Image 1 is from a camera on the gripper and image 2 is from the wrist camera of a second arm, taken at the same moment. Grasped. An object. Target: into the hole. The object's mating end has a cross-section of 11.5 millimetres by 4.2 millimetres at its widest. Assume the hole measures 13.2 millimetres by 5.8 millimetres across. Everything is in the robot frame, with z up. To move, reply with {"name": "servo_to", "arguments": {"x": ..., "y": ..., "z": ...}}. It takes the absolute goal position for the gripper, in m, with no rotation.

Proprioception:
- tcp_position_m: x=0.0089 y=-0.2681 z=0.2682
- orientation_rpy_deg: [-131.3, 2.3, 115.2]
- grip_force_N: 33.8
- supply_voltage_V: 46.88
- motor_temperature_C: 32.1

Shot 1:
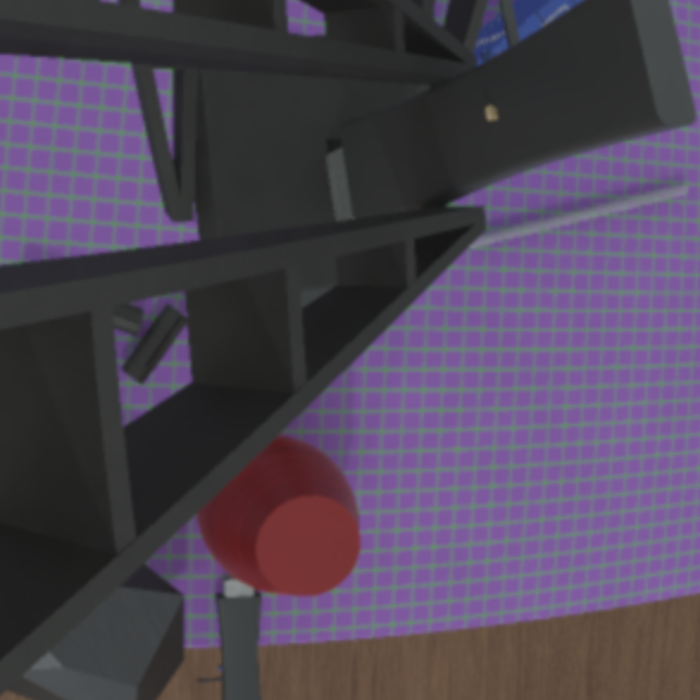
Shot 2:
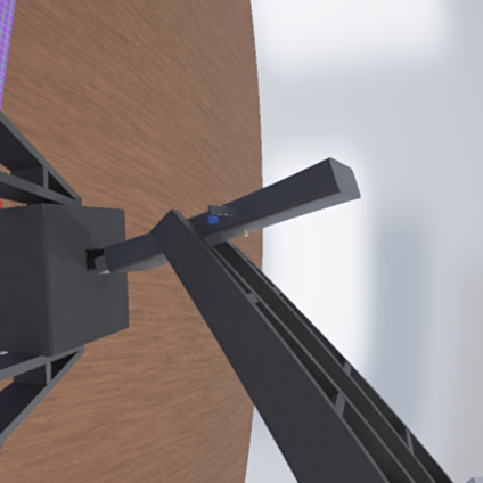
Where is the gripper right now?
x=0.0089 y=-0.2681 z=0.2682
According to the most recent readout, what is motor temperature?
32.1 C
